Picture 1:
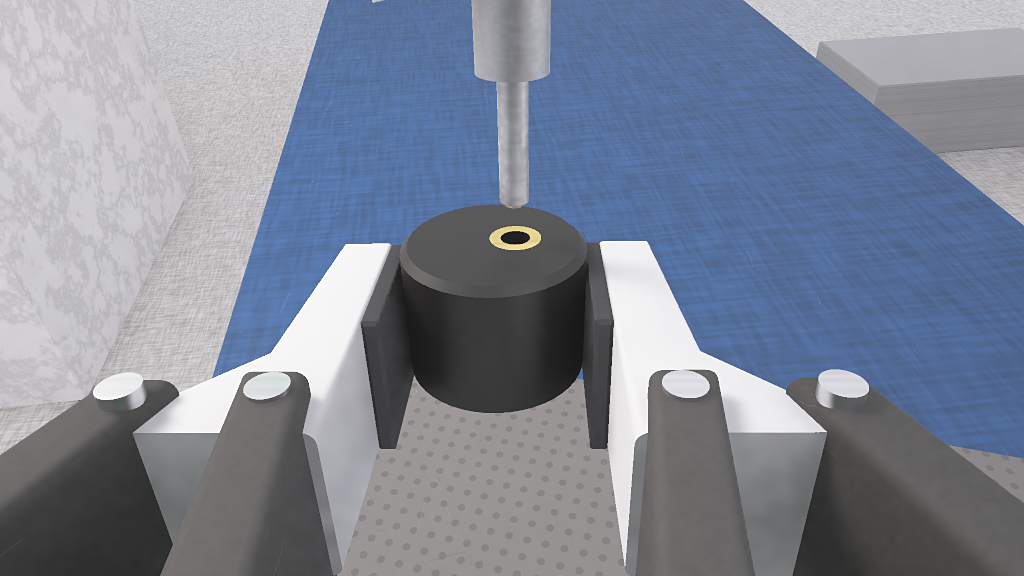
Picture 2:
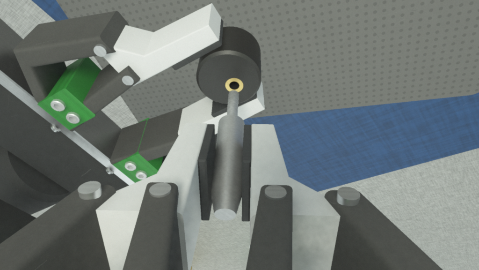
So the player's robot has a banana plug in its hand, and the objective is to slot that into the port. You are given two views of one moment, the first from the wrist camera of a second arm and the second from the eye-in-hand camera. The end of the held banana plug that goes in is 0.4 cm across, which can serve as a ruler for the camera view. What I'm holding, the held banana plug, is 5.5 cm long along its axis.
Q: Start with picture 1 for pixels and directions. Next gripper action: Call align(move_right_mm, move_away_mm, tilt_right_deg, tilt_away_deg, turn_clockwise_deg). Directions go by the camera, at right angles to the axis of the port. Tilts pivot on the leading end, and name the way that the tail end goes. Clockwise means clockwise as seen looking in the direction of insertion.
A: align(0.0, 0.0, 0, 0, 0)
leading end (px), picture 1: x=514, y=204
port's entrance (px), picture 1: x=515, y=238
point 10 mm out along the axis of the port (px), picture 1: x=514, y=171
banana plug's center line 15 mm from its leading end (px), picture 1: x=512, y=95
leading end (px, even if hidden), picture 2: x=233, y=93
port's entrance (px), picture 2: x=234, y=85
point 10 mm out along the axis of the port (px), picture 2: x=233, y=101
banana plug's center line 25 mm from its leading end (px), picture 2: x=230, y=138
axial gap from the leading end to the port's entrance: 5 mm
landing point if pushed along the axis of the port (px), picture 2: x=234, y=85
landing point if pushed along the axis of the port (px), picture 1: x=515, y=237
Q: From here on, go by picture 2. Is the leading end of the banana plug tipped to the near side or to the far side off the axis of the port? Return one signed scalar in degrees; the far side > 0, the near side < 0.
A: 0
